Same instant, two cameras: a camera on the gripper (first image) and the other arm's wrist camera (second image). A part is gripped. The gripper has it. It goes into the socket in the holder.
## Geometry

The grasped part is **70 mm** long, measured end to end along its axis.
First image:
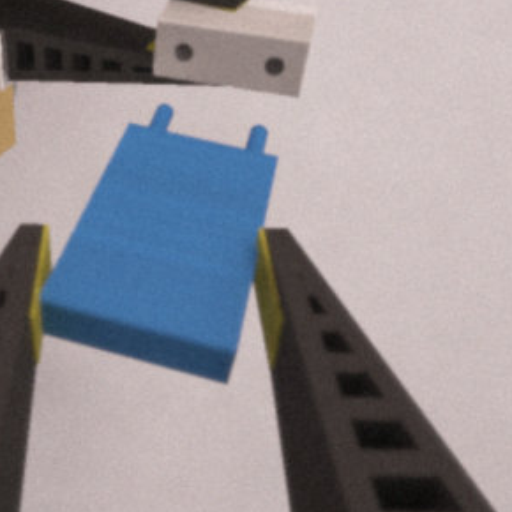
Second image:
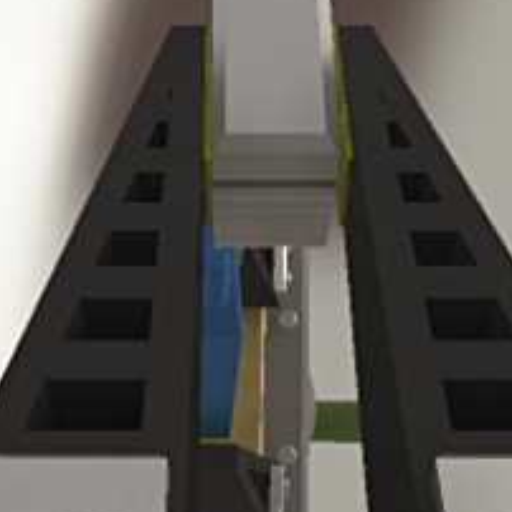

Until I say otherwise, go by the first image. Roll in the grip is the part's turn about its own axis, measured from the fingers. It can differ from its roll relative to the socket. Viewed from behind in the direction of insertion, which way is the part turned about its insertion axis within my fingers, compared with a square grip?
Clockwise
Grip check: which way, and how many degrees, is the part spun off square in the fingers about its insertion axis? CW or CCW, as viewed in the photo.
CW 5°
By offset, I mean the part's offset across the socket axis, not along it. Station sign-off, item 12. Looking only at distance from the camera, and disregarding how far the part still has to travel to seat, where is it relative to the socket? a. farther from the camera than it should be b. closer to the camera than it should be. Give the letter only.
a
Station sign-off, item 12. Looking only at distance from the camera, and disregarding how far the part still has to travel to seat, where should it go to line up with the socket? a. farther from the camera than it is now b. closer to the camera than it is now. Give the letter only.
b
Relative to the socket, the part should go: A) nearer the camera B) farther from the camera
A
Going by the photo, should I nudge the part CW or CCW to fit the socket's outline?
Nudge it 3° CCW.
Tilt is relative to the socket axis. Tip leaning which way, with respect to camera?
Toward the camera.
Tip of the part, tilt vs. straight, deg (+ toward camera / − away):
2°
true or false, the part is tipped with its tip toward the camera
true
